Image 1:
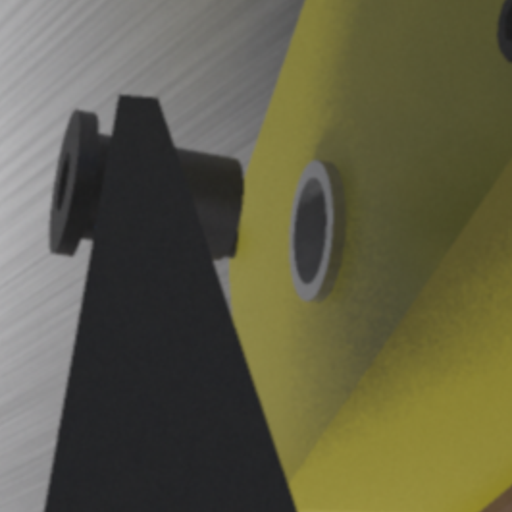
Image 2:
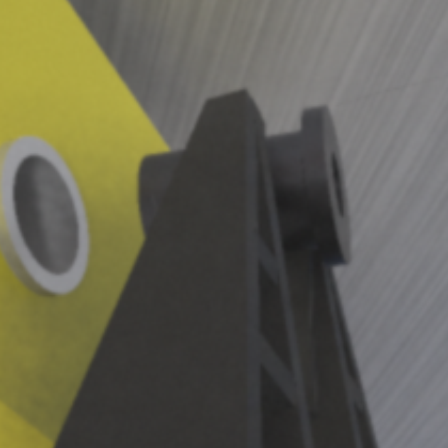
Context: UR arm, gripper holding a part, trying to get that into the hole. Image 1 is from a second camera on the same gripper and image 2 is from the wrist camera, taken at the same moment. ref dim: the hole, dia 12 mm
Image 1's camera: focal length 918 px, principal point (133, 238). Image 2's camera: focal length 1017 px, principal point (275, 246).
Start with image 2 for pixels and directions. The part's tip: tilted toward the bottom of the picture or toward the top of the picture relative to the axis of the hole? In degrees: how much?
5° up
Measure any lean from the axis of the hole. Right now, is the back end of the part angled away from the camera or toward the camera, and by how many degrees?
Away from the camera, 6 degrees
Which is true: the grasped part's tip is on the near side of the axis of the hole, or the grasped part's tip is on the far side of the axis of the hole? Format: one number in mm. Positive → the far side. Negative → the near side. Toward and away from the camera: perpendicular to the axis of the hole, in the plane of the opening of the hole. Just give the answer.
2.1
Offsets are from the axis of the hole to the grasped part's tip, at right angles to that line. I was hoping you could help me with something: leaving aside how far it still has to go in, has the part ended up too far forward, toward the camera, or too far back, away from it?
back
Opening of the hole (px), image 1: (309, 230)
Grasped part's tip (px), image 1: (225, 209)
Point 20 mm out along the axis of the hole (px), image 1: (131, 219)
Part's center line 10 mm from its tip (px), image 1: (135, 194)
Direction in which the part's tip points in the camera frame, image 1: [0.96, 0.15, 0.21]
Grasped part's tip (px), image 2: (156, 211)
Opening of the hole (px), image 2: (47, 214)
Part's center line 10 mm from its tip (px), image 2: (257, 196)
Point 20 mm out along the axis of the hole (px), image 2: (238, 167)
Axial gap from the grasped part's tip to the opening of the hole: 10.2 mm
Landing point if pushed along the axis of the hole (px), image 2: (63, 234)
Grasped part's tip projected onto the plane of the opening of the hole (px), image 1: (317, 215)
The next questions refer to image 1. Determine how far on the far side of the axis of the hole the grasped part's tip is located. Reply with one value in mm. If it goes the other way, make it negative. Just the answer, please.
-2.5
